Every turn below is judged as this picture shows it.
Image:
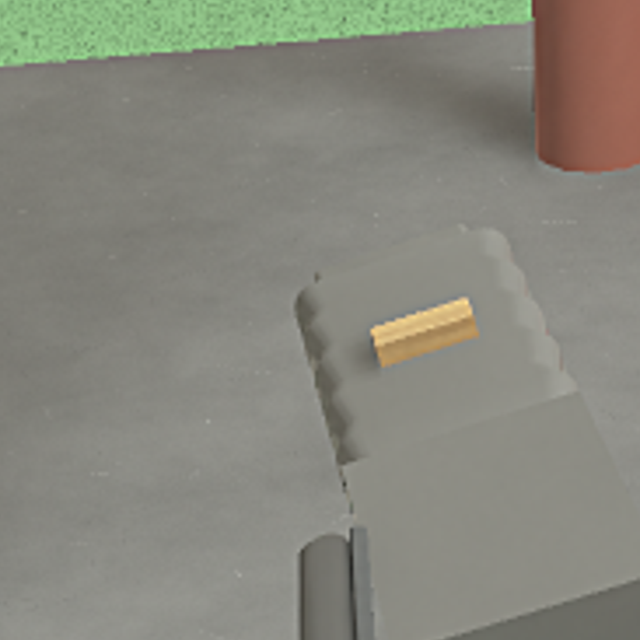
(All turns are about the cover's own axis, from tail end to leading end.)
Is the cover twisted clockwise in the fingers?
no
